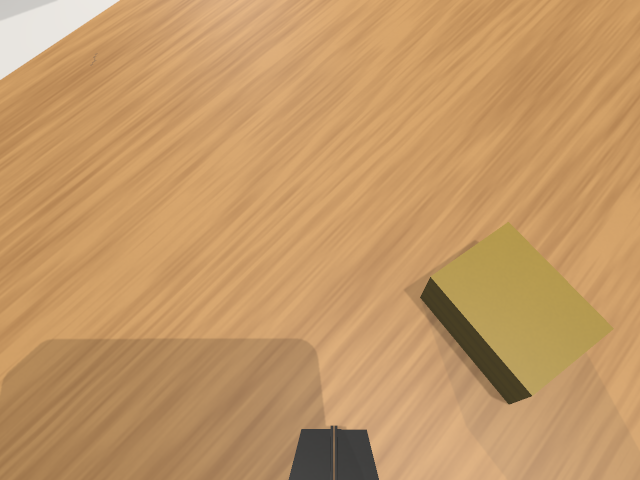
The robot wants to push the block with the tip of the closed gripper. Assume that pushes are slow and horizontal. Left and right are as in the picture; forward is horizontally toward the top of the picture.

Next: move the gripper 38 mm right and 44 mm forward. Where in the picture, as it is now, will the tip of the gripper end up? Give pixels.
(475, 269)

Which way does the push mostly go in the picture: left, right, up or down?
up

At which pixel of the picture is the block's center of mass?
(508, 311)

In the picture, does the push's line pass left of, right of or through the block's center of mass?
Left of it

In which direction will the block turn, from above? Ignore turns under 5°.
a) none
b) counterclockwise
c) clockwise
c
